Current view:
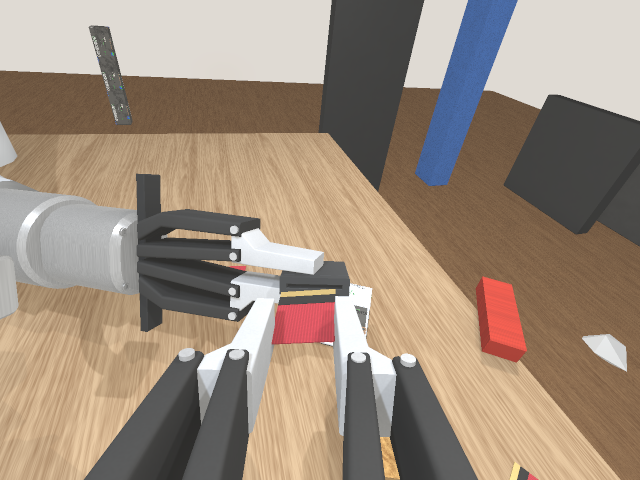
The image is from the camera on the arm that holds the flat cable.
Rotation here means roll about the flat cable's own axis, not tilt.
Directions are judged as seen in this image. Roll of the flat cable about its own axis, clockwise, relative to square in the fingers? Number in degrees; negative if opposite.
-8
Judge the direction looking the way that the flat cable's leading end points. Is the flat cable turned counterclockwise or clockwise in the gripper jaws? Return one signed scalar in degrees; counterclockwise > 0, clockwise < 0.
+8
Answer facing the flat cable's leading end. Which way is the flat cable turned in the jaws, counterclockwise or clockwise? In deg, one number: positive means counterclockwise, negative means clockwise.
-8
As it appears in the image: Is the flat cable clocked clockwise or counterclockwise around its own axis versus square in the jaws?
Counterclockwise
